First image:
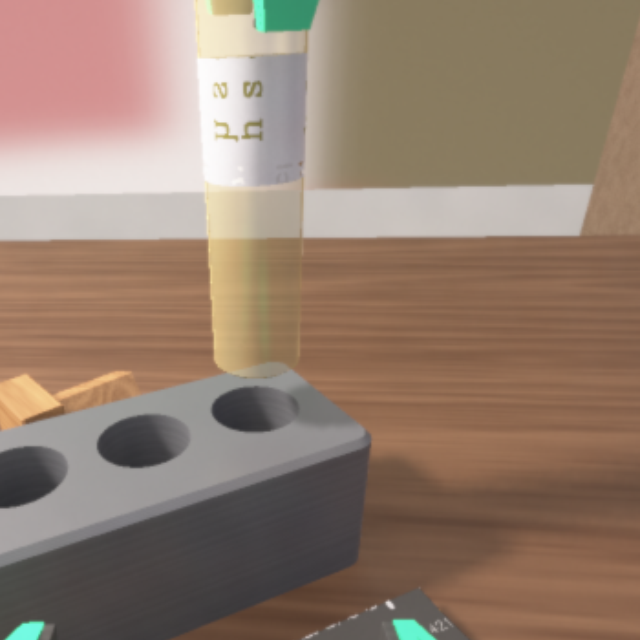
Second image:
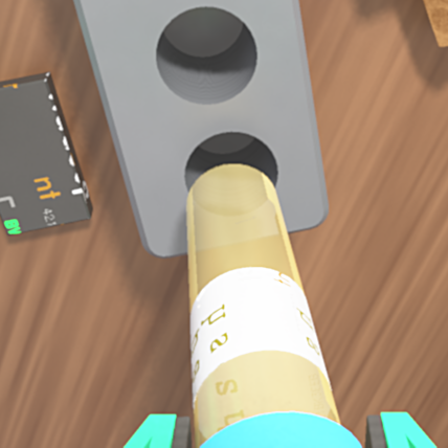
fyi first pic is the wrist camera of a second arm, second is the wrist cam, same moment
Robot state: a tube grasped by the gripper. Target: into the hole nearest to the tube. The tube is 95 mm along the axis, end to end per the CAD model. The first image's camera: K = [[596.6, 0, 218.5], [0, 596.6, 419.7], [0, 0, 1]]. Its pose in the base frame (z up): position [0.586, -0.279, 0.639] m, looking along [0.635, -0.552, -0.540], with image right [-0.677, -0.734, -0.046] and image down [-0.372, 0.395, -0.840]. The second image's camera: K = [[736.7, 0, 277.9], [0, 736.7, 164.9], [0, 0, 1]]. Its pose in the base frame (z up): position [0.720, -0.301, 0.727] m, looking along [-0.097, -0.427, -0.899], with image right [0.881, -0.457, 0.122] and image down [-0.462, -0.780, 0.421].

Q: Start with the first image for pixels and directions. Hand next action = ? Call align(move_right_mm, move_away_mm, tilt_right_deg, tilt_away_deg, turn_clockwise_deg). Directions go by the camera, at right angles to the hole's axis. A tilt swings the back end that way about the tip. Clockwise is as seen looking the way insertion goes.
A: align(-0.7, 0.7, 0, 0, 0)
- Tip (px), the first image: (257, 360)
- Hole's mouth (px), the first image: (255, 407)
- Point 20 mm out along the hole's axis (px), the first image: (254, 344)
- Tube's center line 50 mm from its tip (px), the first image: (254, 161)
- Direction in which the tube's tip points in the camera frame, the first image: [0.05, 0.84, 0.53]
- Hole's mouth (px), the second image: (231, 175)
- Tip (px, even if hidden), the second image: (232, 203)
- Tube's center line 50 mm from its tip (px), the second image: (251, 327)
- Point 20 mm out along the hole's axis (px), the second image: (237, 210)
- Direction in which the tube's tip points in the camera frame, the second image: [-0.13, -0.42, 0.90]
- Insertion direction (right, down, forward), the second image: [-0.12, -0.42, 0.90]
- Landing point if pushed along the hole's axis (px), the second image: (228, 176)
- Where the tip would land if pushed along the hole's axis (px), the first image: (257, 409)
